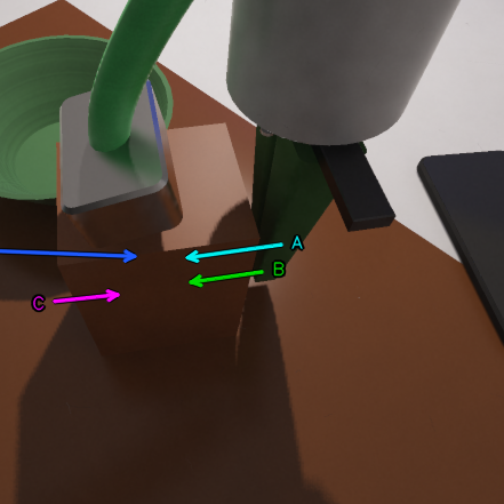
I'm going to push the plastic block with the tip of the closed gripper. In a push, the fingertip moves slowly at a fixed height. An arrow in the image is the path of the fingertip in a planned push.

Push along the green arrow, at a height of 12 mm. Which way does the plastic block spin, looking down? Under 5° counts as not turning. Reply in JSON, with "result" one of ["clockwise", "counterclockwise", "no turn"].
{"result": "no turn"}
